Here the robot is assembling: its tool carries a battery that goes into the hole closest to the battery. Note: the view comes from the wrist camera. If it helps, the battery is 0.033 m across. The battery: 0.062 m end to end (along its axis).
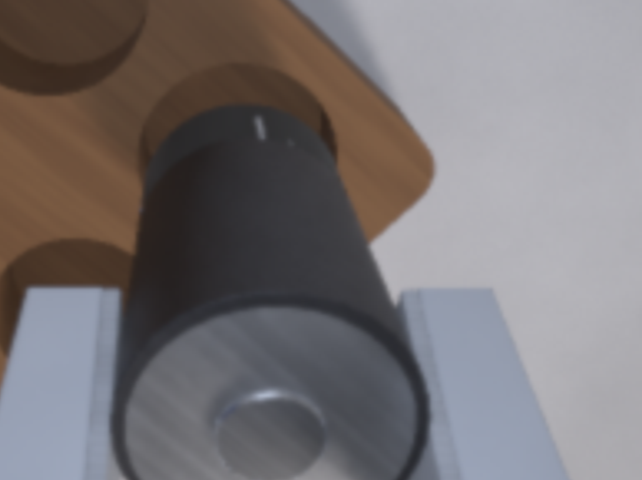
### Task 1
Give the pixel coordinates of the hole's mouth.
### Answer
(237, 162)
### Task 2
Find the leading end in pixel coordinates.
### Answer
(241, 198)
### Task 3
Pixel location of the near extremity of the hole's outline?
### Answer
(224, 63)
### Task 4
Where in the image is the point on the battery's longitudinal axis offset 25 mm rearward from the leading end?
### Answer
(249, 268)
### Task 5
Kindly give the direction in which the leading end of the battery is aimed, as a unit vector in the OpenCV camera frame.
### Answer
[0.00, -0.45, 0.89]
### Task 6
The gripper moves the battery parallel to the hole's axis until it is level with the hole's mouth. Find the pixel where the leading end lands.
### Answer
(237, 173)
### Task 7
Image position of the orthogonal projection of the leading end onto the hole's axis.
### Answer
(240, 186)
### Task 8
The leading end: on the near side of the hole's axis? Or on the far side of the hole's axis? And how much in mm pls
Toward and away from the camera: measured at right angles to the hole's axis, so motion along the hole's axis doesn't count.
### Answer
2.2 mm to the far side
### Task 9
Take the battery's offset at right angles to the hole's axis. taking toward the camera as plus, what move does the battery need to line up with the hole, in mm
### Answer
+2.2 mm
